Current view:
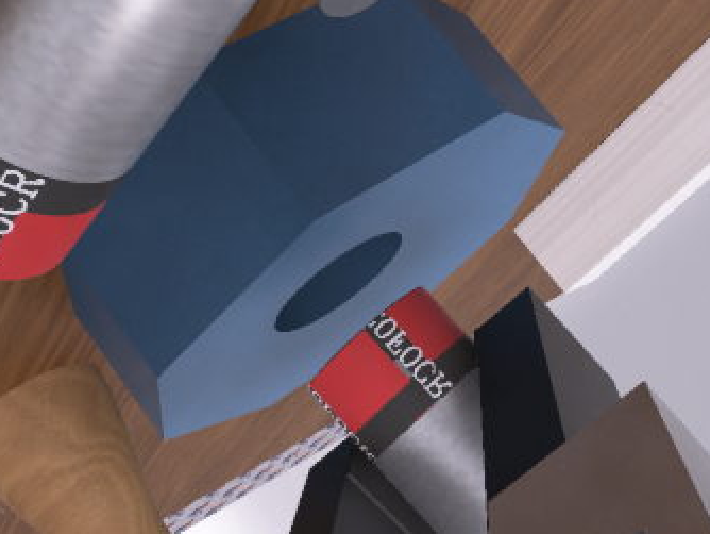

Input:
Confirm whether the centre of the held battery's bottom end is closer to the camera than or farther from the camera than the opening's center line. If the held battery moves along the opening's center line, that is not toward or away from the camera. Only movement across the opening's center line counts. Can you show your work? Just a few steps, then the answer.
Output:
Tip at [365, 336], opening at [339, 283]
Gap along the axis ≈ 12.1 mm
Pushed straight in, it lands at [323, 281]
Its miss has a component of 11.1 px closer to the camera
Scale that way ≈ 1.52 px/mm
Offset = 11.1 / 1.52 = 7.3 mm
Answer: Closer
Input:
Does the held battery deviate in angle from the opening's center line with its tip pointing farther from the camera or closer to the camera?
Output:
Closer
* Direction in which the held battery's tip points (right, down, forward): [-0.67, -0.74, 0.06]
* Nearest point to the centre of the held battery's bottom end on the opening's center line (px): [380, 335]
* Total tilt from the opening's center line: 7°
